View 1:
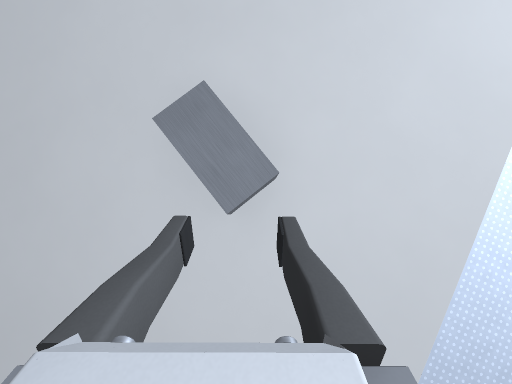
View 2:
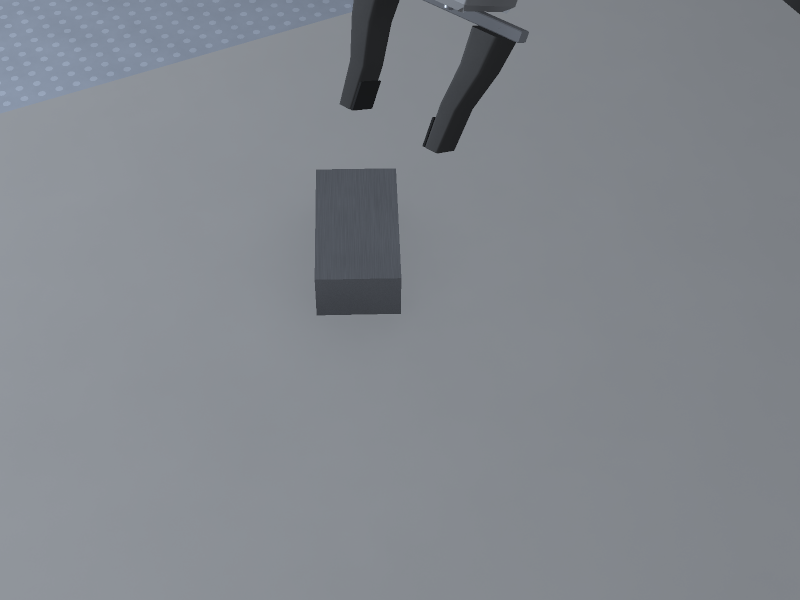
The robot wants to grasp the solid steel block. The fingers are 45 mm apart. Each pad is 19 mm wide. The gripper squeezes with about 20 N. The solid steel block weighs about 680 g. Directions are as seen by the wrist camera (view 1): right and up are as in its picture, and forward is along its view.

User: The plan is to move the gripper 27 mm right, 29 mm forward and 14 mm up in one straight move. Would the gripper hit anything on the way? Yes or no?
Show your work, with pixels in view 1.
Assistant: Path of the gripper's tip: (235, 231) to (279, 202)
Height above the table: 45 mm to 18 mm
After 28 mm, a finger hits the solid steel block at (226, 213).
Answer: Yes

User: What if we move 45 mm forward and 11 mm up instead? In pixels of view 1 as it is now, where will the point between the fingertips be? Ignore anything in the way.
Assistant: (240, 206)

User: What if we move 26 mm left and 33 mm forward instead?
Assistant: (201, 223)

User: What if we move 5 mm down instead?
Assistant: (235, 240)

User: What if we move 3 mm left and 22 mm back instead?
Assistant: (223, 240)

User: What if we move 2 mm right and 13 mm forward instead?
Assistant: (241, 228)

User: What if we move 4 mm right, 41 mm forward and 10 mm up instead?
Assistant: (246, 206)
